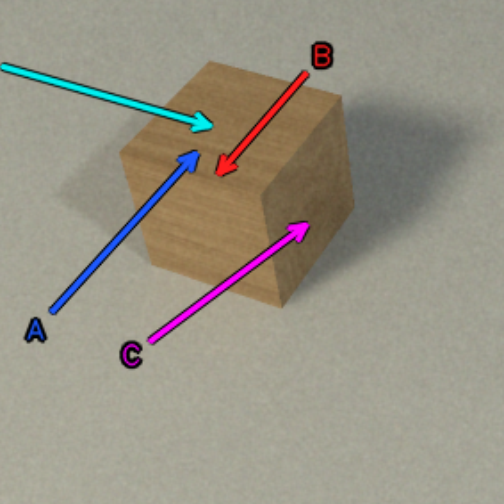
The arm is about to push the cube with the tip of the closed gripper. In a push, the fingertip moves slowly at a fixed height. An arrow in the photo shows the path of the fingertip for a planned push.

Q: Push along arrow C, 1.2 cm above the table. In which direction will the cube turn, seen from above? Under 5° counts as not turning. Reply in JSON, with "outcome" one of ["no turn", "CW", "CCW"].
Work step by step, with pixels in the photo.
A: The push goes from [151, 340] to [305, 225].
In the photo, it goes mostly right.
The center of mass is at [244, 181]. Projected to the push's height, it's at [246, 188].
The push's line passes below the center of mass.
Pushing right, below the center of mass, turns it counterclockwise.
Answer: {"outcome": "CCW"}
